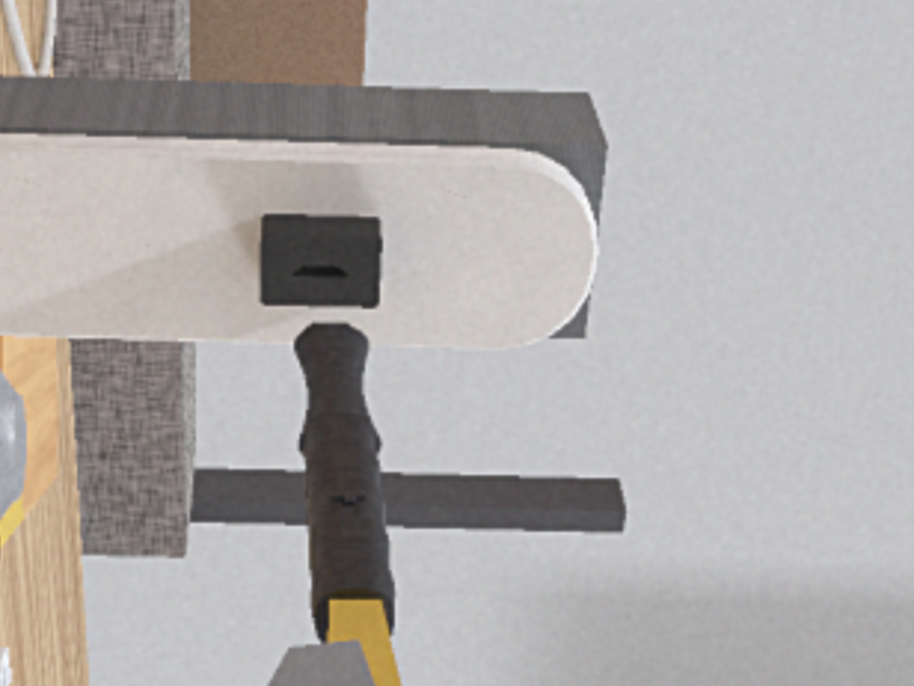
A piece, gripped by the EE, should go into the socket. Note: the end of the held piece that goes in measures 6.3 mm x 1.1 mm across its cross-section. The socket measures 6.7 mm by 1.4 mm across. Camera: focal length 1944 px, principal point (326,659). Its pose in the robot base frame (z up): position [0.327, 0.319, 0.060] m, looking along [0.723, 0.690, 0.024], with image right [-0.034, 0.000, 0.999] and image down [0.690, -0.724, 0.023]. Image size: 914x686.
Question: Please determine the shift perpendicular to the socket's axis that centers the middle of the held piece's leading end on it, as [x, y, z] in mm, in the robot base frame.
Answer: [-1.9, 0.4, -1.1]

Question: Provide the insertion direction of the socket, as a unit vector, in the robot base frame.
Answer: [0.20, 0.98, 0.00]

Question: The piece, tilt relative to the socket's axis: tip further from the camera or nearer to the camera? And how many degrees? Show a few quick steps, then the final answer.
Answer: If it were straight, the piece would be seen about 25° from end-on
It's seen about 24° from end-on
Its tail end leans 25 - 24 = 1° nearer to the camera, so its tip points further from the camera
So: 1 deg further

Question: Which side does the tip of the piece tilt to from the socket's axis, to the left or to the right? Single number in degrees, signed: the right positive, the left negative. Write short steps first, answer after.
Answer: Tip at (329,326)
50 mm back along its center line: (349,552)
If it were straight, that would be at (334,557)
The difference has a component of 14.8 px to the right
At about 10.8 px/mm, that's 14.8 / 10.8 = 1.4 mm
Its tail end leans asin(1.4 / 50) = 2° that way, so its tip points to the left
So: -2

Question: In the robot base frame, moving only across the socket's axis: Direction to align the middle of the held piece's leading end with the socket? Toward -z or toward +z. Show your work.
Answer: Move to the right ≈ -1.0 mm, along [-0.05, 0.01, 1.00]
Move further from the camera ≈ -2.0 mm, along [0.98, -0.20, 0.05]
z: -1.0 × 1.0 + -2.0 × 0.05 = -1.1 mm
So: -z

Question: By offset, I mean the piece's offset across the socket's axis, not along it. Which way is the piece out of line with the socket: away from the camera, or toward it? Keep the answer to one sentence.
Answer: It is out of line away from the camera.

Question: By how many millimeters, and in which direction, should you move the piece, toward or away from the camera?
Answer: 2.0 mm toward the camera

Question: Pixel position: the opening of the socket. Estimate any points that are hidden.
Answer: (320,271)

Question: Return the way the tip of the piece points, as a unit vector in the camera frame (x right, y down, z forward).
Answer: [-0.03, -0.56, 0.83]

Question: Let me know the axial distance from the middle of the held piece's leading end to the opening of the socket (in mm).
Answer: 10.7

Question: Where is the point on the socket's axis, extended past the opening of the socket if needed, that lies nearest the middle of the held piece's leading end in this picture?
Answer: (320,309)

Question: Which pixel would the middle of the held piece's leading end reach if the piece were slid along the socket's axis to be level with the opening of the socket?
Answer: (329,287)
